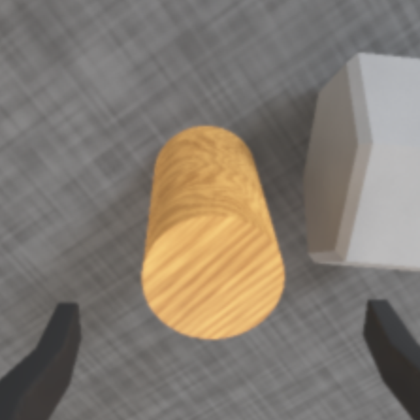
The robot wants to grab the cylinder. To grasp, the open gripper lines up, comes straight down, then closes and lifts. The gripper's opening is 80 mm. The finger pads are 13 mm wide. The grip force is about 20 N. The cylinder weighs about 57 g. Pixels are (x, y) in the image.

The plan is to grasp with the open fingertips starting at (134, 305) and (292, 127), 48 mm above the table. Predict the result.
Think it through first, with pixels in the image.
Way in: clear.
The fingers overlap it by 32 mm from their tips.
Width at the pads: 38 mm
Once gripped, the pads press on it head-on.
Weight: about 57 g
Center of mass: (208, 218), 2 mm horizontally from the middle of where it's gripped
The pads can hold that.
Answer: It's held firmly, and lifts cleanly.
